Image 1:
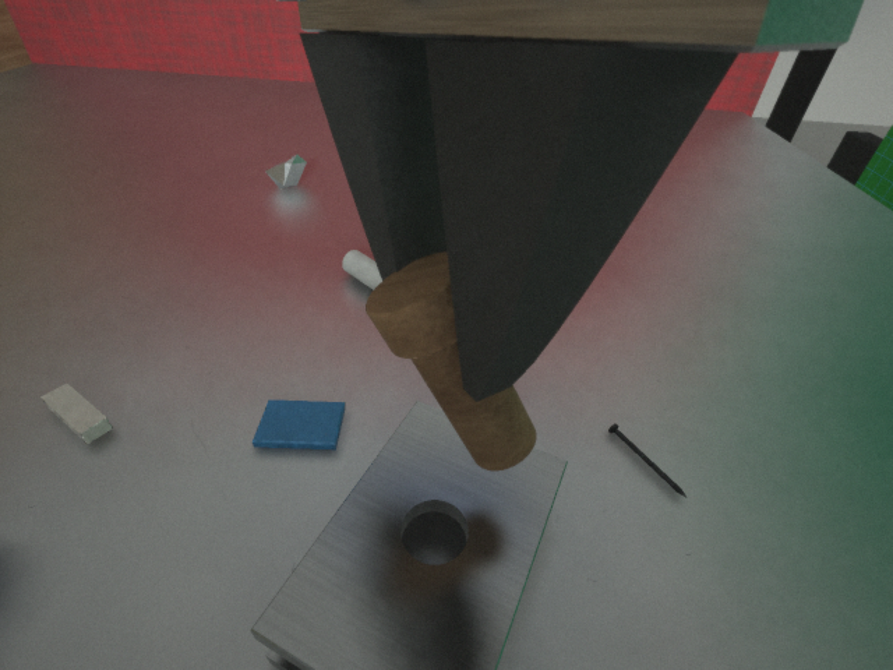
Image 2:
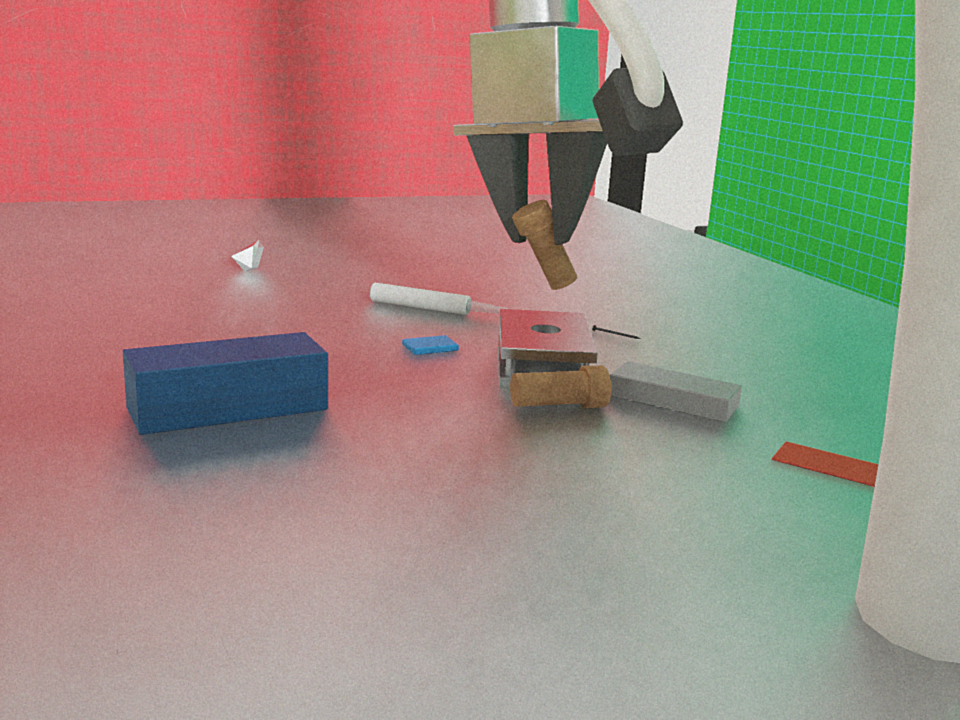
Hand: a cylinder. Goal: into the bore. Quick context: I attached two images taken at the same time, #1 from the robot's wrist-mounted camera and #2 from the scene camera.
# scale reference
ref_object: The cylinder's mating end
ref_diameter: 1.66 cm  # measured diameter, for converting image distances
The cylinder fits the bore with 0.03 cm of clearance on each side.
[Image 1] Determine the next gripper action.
Swing the cylinder's top 29 deg right and 4 deg closer to the camera, pivoting on its tip. Move the cylinder 14 mm left and 13 mm closer to the camera. Then slide it straight in.
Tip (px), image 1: (503, 442)
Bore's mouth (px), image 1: (434, 530)
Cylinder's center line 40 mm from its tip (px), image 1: (429, 311)
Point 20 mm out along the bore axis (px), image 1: (437, 486)
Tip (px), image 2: (564, 282)
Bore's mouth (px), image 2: (545, 328)
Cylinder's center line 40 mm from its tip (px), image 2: (534, 220)
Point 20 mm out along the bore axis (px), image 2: (548, 294)
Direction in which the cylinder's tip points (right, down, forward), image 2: [0.43, 0.82, 0.37]
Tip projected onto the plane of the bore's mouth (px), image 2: (561, 321)
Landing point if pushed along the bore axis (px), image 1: (493, 495)

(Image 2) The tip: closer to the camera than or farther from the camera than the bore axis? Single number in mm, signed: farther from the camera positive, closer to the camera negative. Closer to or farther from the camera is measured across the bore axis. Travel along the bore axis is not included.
17

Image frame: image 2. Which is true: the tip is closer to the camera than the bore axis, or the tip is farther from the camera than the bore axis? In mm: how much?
Farther, 17 mm

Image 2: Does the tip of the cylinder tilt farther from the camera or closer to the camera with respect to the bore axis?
Farther

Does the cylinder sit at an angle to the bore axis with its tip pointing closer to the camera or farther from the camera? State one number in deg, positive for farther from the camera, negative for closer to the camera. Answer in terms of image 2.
8
